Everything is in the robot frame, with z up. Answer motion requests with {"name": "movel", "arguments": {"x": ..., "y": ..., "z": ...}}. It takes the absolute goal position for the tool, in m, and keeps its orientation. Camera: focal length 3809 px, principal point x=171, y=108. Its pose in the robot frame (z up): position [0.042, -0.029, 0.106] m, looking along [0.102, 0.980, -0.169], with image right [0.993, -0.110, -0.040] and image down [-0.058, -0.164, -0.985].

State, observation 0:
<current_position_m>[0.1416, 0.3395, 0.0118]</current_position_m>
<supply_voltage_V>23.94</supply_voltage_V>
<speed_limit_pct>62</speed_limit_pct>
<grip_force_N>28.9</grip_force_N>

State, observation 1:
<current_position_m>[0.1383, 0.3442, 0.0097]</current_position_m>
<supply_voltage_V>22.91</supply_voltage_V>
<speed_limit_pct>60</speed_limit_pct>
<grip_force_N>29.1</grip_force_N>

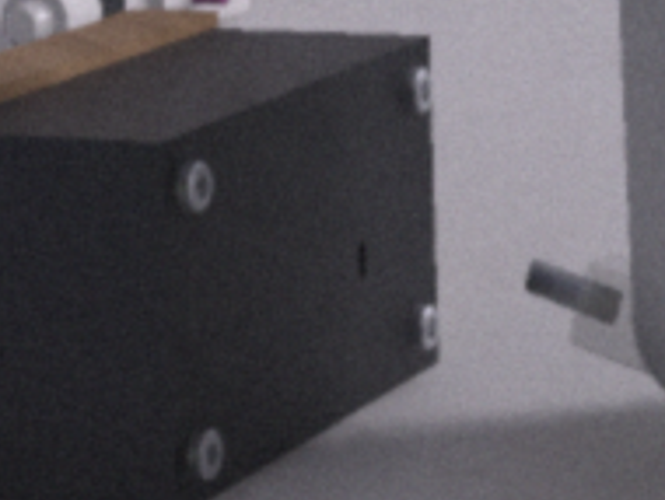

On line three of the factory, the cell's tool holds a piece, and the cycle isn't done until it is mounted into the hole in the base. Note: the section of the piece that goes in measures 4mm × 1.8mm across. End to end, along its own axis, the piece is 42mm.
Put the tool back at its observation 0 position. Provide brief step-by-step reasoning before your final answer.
Now at [0.1383, 0.3442, 0.0097]
Move by [0.0033, -0.0047, 0.0021]
x: 0.1383 + 0.0033 = 0.1416
y: 0.3442 - 0.0047 = 0.3395
z: 0.0097 + 0.0021 = 0.0118
Final answer: {"name": "movel", "arguments": {"x": 0.1416, "y": 0.3395, "z": 0.0118}}
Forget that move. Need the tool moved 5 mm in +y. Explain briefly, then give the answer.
Now at [0.1383, 0.3442, 0.0097]
Move by [0.0000, 0.0050, 0.0000]
x: 0.1383 + 0.0000 = 0.1383
y: 0.3442 + 0.0050 = 0.3492
z: 0.0097 + 0.0000 = 0.0097
Final answer: {"name": "movel", "arguments": {"x": 0.1383, "y": 0.3492, "z": 0.0097}}
